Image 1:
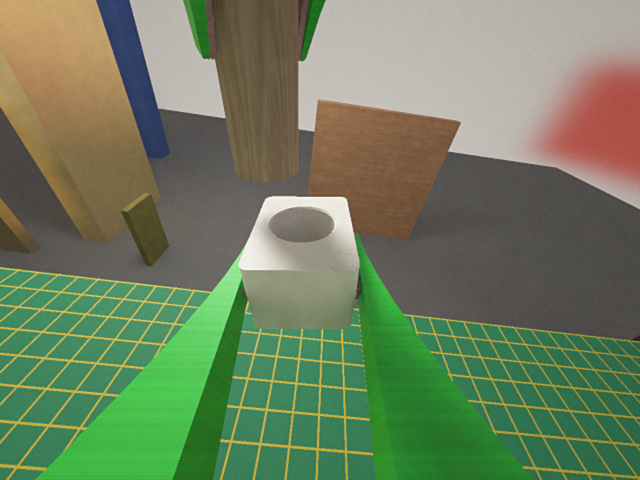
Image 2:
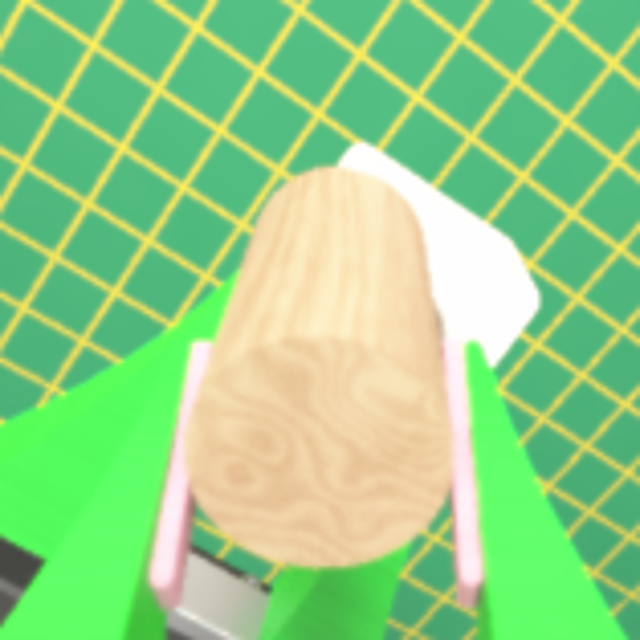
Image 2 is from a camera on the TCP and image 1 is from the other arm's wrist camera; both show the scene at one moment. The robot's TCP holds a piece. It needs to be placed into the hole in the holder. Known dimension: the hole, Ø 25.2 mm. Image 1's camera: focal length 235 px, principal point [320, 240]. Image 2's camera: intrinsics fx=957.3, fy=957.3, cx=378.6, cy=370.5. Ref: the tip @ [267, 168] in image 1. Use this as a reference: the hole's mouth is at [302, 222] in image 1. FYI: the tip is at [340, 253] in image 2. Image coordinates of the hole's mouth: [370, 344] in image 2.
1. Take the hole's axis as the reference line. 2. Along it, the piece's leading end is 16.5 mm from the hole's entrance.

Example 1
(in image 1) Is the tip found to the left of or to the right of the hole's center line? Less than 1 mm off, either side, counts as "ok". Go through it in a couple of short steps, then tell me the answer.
Tip at [267, 168], hole at [302, 222]
Gap along the axis ≈ 16.5 mm
Pushed straight in, it lands at [272, 205]
Its miss has a component of 28.8 px to the left
Scale that way ≈ 2.42 px/mm
Offset = 28.8 / 2.42 = 11.9 mm
Answer: left
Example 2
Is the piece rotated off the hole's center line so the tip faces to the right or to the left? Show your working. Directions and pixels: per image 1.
Tip at [267, 168]
30 mm back along its center line: [259, 77]
If it were straight, that would be at [255, 77]
The difference has a component of 4.0 px to the right
At about 3.18 px/mm, that's 4.0 / 3.18 = 1.3 mm
Its tail end leans asin(1.3 / 30) = 2° that way, so its tip points to the left
Answer: left
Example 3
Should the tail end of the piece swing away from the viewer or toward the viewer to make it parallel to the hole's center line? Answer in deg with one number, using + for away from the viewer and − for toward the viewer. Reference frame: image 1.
5
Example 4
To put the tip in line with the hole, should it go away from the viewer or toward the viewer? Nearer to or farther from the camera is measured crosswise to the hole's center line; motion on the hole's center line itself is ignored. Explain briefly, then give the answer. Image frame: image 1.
Image 1: tip at [267, 168], hole at [302, 222]
Image 2: tip at [340, 253], hole at [370, 344]
Let g be the gap along the axis, d the offset away from image 1's camera, and s the offset to the right in image 1
s ≈ -11.9 mm
In image 1 it looks 22.1 mm out along the axis: 0.85 g + 0.52 d + 0.04 s = 22.1
In image 2 it looks -12.8 mm out along the axis: 0.34 g - 0.87 d + 0.36 s = -12.8
Solving: g = 16.6 mm, d = 16.3 mm
Answer: toward
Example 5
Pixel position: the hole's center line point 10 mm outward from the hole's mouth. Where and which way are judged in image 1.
[301, 199]
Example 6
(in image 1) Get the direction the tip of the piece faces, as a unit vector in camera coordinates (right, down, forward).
[-0.06, 0.76, 0.65]
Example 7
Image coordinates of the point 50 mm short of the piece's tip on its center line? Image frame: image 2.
[321, 433]
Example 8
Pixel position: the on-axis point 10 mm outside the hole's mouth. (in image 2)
[369, 366]
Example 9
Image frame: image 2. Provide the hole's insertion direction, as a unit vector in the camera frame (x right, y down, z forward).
[0.00, -0.37, 0.93]
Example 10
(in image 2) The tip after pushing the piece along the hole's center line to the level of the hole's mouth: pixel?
[344, 226]
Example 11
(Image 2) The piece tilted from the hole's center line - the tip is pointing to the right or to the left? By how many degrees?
left, 1°
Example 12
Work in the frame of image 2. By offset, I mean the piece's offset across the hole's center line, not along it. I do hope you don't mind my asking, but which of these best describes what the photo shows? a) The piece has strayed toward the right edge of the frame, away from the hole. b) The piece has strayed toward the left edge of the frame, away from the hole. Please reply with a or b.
b
